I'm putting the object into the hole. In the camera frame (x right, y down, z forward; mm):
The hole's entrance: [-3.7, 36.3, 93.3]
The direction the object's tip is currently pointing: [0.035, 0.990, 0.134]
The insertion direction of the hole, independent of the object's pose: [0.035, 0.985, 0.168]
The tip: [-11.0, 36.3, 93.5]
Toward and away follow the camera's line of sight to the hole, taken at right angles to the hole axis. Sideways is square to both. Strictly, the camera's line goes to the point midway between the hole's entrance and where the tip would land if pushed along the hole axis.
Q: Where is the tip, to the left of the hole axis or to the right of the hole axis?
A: Left
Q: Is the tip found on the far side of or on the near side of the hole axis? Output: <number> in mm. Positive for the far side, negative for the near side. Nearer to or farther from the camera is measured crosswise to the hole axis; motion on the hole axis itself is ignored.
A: 1
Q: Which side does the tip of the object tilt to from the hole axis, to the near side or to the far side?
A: Near side
